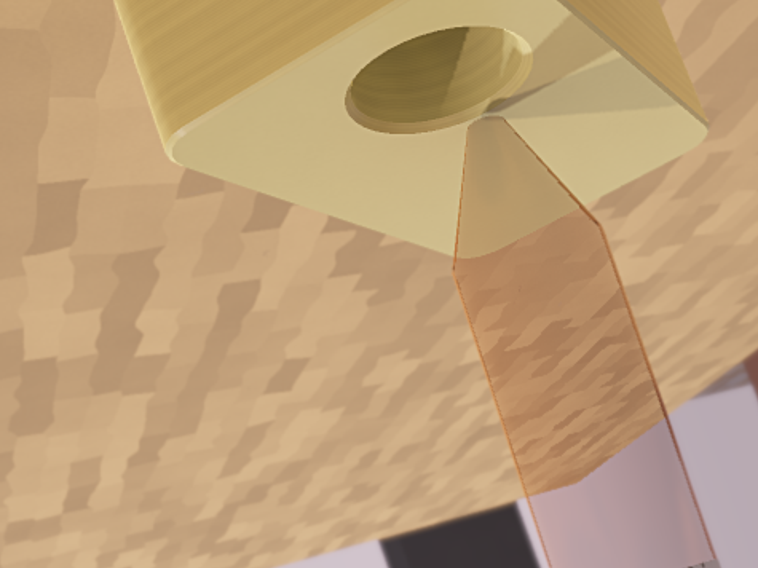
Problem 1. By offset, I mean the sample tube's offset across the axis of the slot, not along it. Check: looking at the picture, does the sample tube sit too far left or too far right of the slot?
Too far right
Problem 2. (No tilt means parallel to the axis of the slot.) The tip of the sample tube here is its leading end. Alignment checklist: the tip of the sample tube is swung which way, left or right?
right
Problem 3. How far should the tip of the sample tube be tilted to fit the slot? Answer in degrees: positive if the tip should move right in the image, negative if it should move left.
-2.1°
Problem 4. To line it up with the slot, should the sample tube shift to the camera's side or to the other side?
the camera's side
